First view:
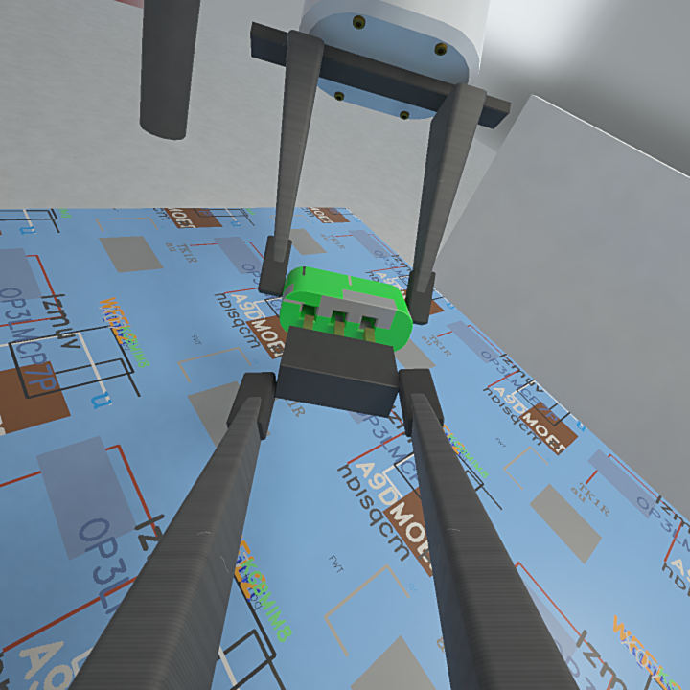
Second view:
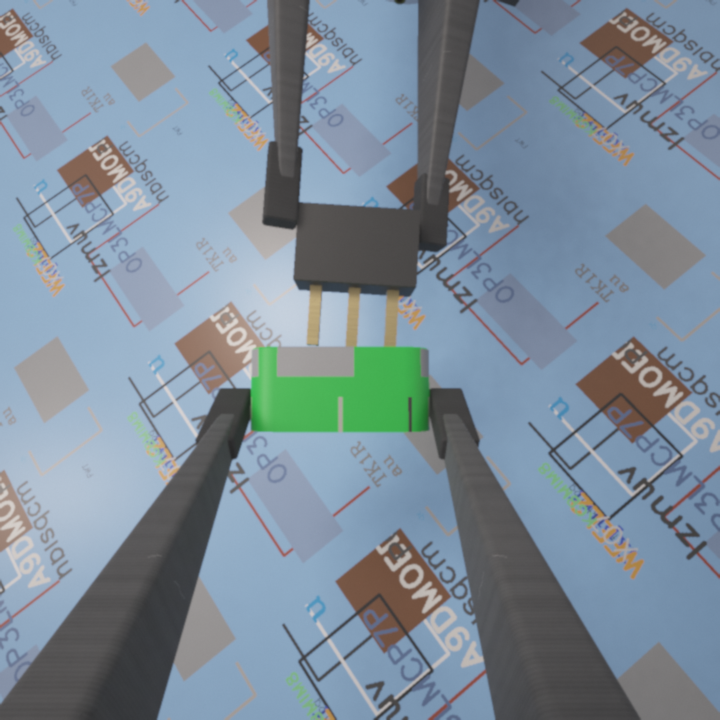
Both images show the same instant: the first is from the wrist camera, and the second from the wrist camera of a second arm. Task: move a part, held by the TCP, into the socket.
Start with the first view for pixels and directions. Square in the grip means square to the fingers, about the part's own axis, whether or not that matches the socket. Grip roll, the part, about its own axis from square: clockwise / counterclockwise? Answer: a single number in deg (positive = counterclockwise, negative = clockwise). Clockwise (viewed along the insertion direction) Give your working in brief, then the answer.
Across its tip, its midline runs from (304, 318) to (372, 332)
Square in the fingers, that would run from (304, 326) to (373, 324)
So it's rolled about 15° clockwise
So: -15

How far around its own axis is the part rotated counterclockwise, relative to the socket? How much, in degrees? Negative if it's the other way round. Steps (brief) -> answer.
Across its tip, its midline runs from (304, 318) to (372, 332)
Matched to the socket, that would run from (304, 318) to (372, 333)
So it's rolled about 1° counterclockwise
So: 1

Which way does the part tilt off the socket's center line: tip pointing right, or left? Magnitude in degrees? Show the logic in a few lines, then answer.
Tip at (338, 325)
30 mm back along its center line: (337, 369)
If it were straight, that would be at (342, 370)
The difference has a component of 5.0 px left
At about 3.0 px/mm, that's 5.0 / 3.0 = 1.7 mm
Its rear end leans asin(1.7 / 30) = 3° that way, so its tip points right
So: Right, 3°

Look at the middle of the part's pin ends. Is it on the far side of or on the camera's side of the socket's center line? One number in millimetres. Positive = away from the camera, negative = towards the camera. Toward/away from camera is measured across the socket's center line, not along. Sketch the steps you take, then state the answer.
The first view: tip at (338, 325), socket at (338, 318)
The second view: tip at (351, 347), socket at (353, 349)
Let g be the gap along the axis, d the offset away from the first view's camera, and s the offset to the right in the first view
s ≈ -0.1 mm
In the first view it looks 2.7 mm out along the axis: 0.48 g + 0.88 d = 2.7
In the second view it looks 0.7 mm out along the axis: 1.0 g - 0.1 d + 0.03 s = 0.7
Solving: g = 1.0 mm, d = 2.5 mm
So: 2.5
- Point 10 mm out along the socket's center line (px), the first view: (339, 331)
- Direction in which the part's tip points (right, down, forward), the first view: [0.01, -0.53, 0.85]
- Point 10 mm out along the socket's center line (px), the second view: (353, 317)
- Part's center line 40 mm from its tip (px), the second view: (358, 222)
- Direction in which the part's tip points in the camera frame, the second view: [-0.06, 1.00, -0.07]
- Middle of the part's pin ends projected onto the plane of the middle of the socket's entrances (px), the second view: (351, 350)
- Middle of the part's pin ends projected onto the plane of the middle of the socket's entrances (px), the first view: (338, 324)
